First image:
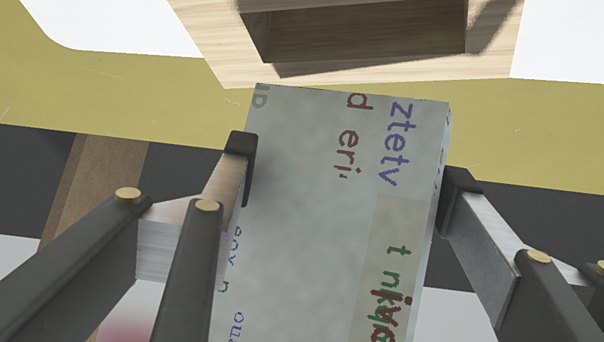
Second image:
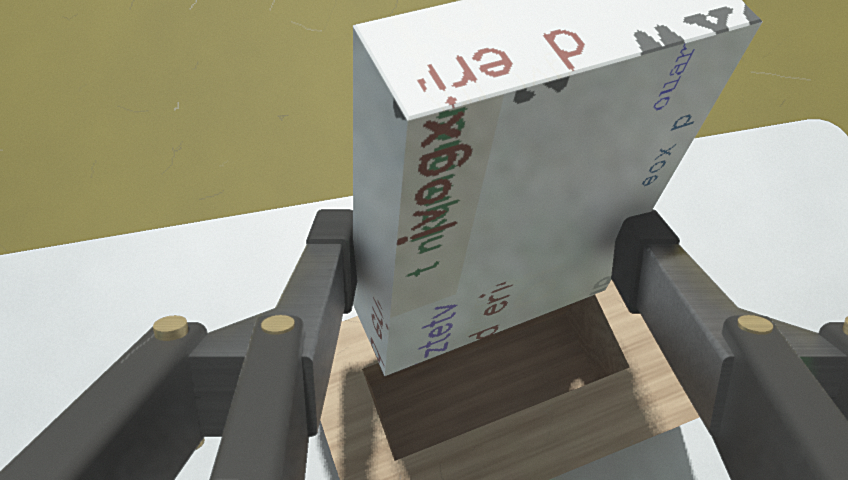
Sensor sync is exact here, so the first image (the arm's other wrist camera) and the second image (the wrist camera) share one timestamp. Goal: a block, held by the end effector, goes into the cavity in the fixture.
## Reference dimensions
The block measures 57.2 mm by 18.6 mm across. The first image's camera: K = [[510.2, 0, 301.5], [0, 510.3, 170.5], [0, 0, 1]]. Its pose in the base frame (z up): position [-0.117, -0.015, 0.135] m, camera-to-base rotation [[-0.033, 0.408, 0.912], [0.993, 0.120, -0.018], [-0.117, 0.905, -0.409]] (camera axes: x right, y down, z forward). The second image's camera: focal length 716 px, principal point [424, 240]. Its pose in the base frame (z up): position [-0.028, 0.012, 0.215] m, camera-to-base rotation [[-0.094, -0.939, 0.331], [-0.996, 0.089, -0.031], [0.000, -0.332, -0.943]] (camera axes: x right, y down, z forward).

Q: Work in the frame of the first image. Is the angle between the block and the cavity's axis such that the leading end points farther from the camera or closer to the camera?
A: Closer
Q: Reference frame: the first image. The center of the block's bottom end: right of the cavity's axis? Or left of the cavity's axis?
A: Right
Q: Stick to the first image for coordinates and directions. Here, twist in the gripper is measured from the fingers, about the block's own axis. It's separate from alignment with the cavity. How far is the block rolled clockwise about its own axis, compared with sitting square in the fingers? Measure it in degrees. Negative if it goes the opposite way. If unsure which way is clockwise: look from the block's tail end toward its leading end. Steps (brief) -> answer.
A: Across its leading end, its midline runs from [267, 93] to [451, 113]
Square in the fingers, that would run from [260, 79] to [444, 125]
So it's rolled about 24° counterclockwise
Answer: -24
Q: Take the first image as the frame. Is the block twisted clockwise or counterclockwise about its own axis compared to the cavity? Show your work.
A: Across its leading end, its midline runs from [267, 93] to [451, 113]
Matched to the cavity, that would run from [266, 92] to [451, 115]
So it's rolled about 3° counterclockwise
Answer: Counterclockwise
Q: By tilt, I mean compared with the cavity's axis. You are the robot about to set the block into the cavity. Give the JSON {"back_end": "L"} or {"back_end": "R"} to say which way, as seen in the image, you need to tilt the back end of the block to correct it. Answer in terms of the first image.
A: {"back_end": "R"}
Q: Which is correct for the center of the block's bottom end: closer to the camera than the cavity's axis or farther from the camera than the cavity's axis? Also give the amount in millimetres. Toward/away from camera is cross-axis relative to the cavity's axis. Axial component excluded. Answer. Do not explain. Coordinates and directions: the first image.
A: 14.5 mm farther
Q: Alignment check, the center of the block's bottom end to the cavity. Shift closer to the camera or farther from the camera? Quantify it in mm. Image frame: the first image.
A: 14.5 mm closer
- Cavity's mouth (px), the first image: [353, 33]
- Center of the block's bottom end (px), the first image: [353, 102]
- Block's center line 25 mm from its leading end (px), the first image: [335, 183]
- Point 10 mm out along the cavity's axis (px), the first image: [350, 62]
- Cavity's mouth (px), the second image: [496, 368]
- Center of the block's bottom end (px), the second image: [482, 298]
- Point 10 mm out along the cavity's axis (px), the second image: [500, 361]
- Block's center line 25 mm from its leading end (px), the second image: [500, 239]
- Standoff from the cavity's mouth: 14.0 mm
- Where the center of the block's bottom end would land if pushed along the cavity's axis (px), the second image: [477, 312]
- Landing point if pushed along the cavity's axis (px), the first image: [356, 64]
